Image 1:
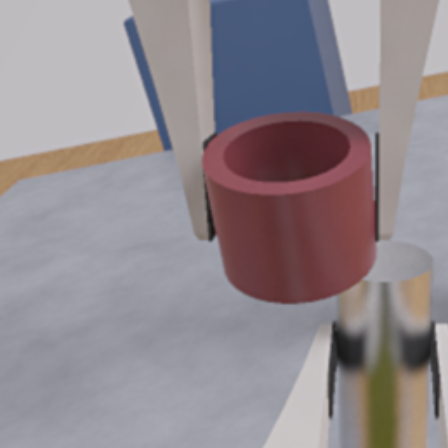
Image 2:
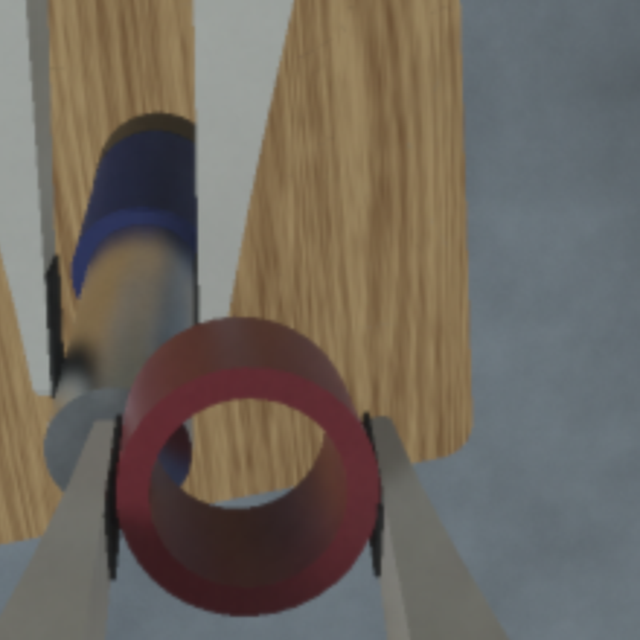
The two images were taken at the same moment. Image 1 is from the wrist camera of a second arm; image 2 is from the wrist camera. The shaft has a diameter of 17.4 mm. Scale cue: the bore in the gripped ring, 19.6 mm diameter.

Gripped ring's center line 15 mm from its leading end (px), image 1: (291, 180)
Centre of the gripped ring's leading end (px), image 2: (238, 426)
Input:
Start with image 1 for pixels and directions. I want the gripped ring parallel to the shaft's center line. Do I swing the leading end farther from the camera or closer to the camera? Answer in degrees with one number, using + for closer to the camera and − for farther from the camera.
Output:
12
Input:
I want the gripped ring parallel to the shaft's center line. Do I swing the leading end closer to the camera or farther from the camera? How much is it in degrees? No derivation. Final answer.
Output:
12° closer
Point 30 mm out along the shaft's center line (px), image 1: (384, 92)
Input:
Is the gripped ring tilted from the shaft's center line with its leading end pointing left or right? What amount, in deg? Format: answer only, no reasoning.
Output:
3° right
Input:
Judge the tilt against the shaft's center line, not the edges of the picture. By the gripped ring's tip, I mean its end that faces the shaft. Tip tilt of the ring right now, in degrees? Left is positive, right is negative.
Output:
-3°
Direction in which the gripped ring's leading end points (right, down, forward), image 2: [-0.05, -0.20, 0.98]
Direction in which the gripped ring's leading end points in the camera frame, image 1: [0.04, 0.82, 0.58]
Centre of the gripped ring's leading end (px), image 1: (300, 255)
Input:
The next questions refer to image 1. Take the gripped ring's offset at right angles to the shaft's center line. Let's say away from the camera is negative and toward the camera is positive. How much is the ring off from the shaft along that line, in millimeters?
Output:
+4.6 mm
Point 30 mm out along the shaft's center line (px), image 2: (93, 619)
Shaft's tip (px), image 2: (118, 452)
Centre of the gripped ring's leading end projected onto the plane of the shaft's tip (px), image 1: (301, 273)
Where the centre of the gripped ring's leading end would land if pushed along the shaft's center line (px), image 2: (238, 412)
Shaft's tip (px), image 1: (384, 260)
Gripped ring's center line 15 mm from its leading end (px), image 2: (245, 474)
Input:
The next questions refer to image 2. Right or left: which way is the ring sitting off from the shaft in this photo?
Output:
right
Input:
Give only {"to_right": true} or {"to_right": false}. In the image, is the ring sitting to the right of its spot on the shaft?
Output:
{"to_right": true}
